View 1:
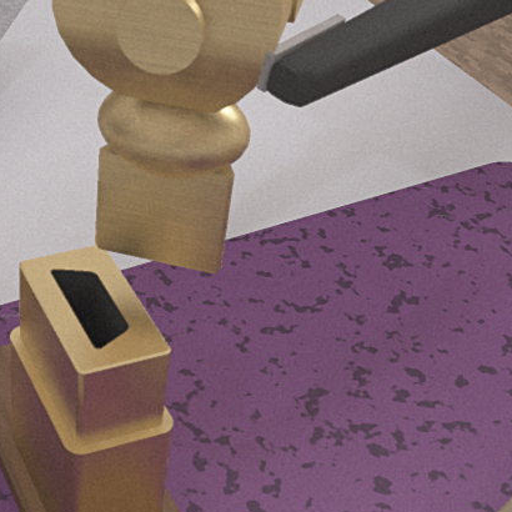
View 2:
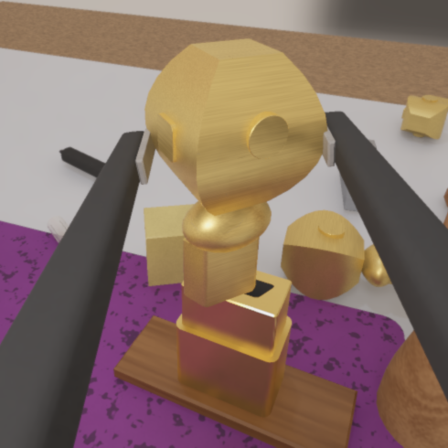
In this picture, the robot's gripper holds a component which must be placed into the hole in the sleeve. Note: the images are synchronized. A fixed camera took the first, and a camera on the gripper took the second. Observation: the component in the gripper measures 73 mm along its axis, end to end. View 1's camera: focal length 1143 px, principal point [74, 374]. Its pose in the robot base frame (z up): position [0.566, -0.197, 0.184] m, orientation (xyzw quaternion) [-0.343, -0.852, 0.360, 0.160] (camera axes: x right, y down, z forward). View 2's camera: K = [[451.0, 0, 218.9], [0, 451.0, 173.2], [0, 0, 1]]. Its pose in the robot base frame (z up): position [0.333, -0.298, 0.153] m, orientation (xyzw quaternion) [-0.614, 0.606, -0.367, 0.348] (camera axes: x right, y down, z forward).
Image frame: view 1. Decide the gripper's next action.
Twist the component 51° clockwise, as seen from its back end. Move the component 12.0 mm to the left and 6.7 mm toward the viewer. Then guide it straight in.
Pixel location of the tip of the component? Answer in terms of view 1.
[161, 249]
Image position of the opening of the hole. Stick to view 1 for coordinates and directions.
[92, 303]
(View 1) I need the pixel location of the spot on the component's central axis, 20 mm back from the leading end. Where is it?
[170, 156]
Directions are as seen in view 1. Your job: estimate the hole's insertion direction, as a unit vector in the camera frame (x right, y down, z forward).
[-0.03, 0.72, 0.69]
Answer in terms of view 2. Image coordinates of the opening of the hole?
[236, 282]
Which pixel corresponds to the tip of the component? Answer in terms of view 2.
[224, 290]
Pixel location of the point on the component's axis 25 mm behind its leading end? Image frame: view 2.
[227, 222]
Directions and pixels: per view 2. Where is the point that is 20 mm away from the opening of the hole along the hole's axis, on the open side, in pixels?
[240, 234]
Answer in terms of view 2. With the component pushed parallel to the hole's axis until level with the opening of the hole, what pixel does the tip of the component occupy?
[223, 311]
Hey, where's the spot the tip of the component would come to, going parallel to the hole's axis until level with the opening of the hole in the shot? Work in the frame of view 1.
[157, 285]
